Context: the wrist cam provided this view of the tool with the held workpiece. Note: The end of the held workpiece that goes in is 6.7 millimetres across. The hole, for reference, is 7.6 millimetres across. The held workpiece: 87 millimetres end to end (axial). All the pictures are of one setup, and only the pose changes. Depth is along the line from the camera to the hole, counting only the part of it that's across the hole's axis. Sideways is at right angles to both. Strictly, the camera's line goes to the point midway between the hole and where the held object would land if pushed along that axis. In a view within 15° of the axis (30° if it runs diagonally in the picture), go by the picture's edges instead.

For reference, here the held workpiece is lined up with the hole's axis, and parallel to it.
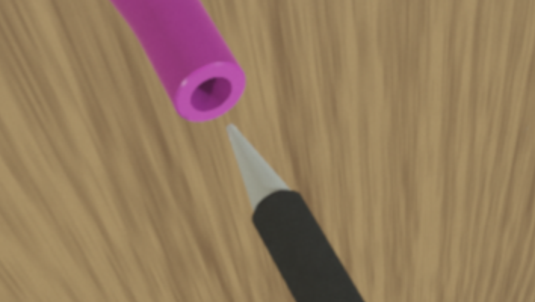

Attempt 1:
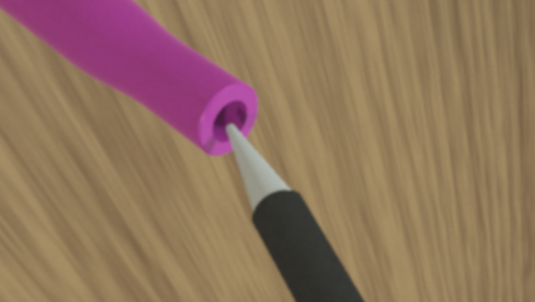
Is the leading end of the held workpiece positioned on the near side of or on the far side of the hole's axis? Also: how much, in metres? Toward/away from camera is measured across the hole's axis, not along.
Near side, 0.0010 m

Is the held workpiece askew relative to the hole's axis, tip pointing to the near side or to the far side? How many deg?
Far side, 1°
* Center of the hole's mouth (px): [230, 121]

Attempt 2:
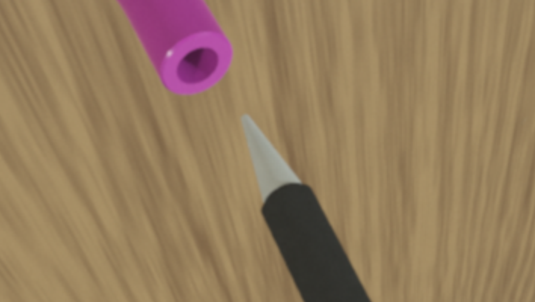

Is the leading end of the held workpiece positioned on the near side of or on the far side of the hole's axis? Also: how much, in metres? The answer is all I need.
Far side, 0.0031 m
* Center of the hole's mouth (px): [197, 66]

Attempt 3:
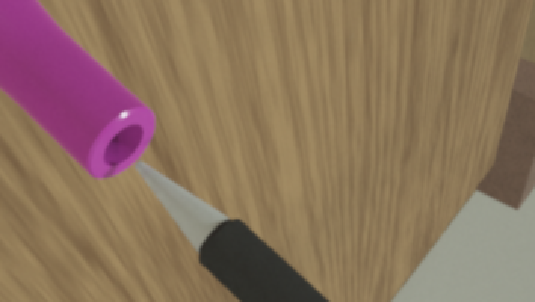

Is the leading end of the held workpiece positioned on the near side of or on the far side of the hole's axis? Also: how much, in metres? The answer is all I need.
Far side, 0.0017 m

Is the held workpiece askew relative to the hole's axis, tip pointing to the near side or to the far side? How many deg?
0°
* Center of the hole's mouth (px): [123, 145]

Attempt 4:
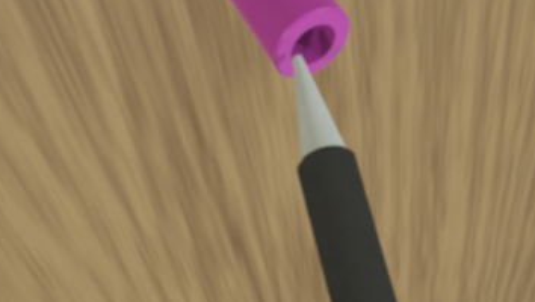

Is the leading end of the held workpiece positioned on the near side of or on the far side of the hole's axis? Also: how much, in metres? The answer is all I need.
Near side, 0.0025 m

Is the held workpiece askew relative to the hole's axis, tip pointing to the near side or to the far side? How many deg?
Near side, 5°
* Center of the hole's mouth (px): [313, 45]

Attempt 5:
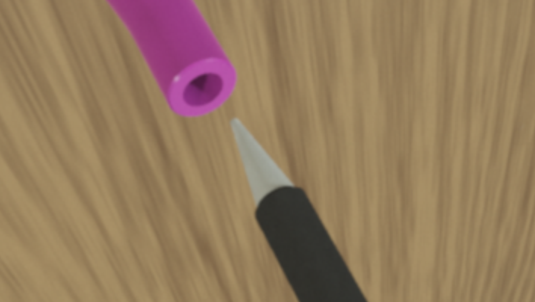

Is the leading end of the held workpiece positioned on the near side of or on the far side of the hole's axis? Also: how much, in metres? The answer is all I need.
Near side, 0.0032 m

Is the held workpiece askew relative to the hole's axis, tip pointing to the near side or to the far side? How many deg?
Near side, 1°
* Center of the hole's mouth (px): [203, 90]

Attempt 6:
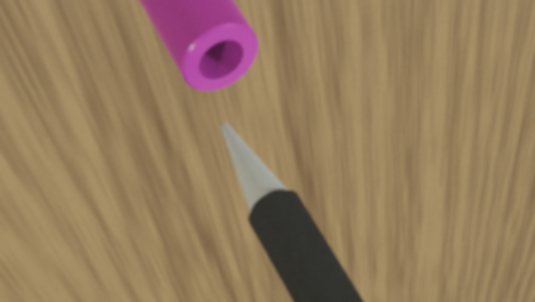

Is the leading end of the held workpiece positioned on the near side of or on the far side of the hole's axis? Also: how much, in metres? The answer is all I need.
Far side, 0.0069 m

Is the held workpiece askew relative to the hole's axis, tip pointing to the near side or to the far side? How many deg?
Near side, 1°
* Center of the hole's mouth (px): [221, 60]

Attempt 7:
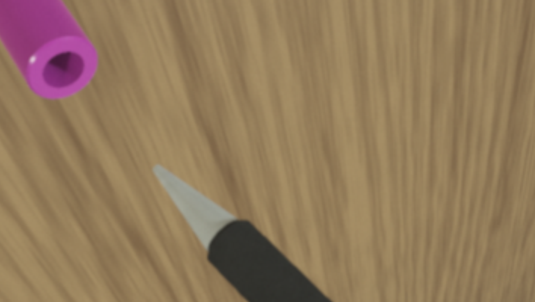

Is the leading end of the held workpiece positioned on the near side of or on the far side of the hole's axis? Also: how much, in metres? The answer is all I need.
0.0000 m

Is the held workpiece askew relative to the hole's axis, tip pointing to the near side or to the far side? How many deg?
Near side, 3°
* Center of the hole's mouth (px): [63, 70]
